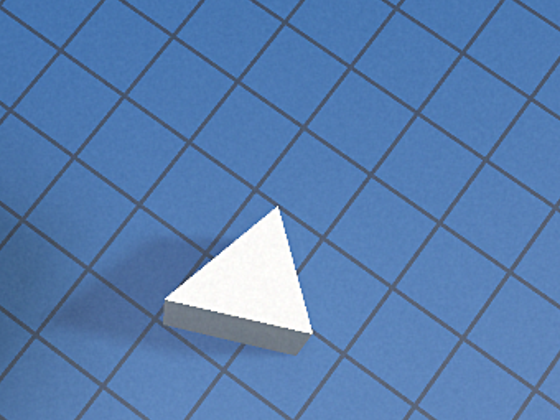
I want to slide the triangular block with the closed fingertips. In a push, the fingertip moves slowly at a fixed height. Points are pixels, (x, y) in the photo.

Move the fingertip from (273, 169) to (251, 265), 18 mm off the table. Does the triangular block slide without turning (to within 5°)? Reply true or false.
false
